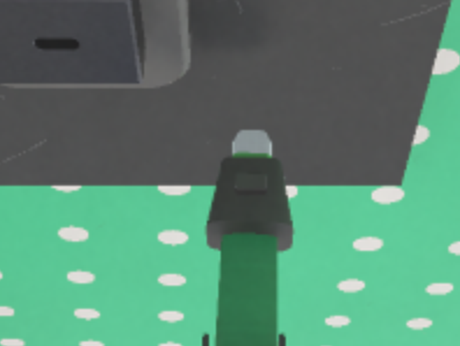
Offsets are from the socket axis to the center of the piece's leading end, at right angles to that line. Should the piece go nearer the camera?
Yes
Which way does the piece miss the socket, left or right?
right
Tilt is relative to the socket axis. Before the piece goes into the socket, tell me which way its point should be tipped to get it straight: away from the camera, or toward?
Away
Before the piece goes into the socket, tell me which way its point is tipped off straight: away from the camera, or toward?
Toward
